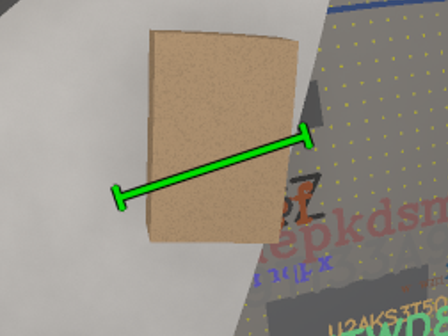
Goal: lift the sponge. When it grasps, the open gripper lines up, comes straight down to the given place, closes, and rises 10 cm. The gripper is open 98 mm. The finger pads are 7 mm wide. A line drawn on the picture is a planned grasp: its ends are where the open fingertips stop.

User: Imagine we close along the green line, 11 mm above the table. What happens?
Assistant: It's held firmly, and lifts cleanly.
